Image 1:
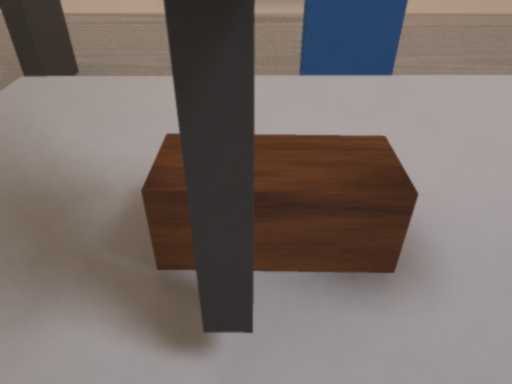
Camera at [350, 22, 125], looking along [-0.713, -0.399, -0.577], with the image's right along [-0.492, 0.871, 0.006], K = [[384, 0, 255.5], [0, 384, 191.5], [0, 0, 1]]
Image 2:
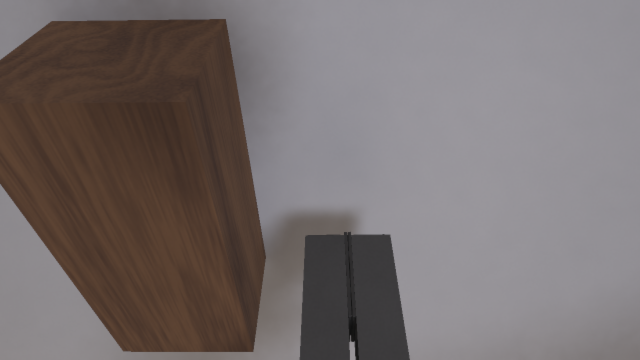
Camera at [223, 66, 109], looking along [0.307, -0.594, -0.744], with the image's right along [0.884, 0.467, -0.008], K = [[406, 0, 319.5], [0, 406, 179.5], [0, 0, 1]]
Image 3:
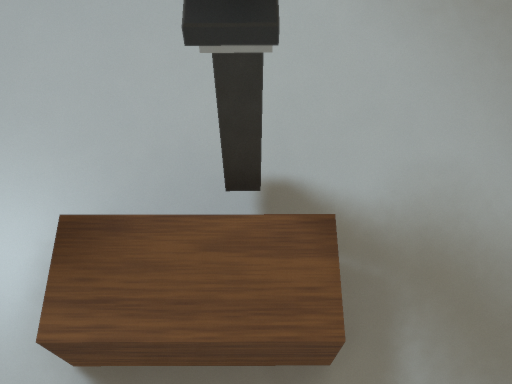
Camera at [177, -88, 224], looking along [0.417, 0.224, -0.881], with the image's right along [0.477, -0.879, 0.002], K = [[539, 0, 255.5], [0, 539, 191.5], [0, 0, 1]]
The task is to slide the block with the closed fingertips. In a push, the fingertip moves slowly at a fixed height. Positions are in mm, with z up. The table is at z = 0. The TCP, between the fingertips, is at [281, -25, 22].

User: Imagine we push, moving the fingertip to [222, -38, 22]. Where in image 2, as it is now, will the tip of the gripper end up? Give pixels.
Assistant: [161, 210]

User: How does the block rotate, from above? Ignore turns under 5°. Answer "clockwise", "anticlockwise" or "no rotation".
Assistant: no rotation

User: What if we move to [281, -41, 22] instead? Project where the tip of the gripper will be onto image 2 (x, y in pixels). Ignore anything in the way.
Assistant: [324, 270]
